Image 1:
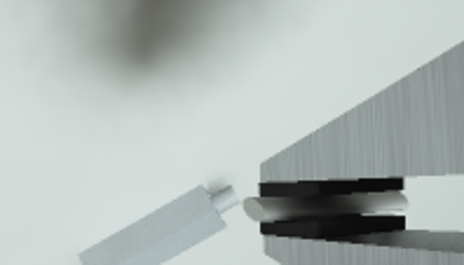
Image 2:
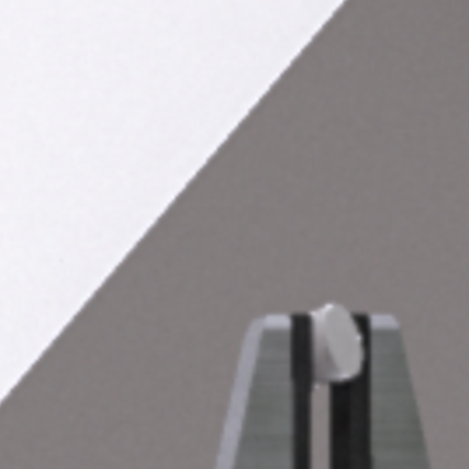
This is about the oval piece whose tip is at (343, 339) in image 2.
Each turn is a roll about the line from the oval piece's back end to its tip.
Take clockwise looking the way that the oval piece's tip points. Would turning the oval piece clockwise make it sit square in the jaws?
no
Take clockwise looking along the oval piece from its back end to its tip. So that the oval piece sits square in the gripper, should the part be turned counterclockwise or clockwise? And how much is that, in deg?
counterclockwise, 16°
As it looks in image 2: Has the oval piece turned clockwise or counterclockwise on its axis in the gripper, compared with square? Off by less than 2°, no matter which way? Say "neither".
counterclockwise
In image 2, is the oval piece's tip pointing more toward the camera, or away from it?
toward
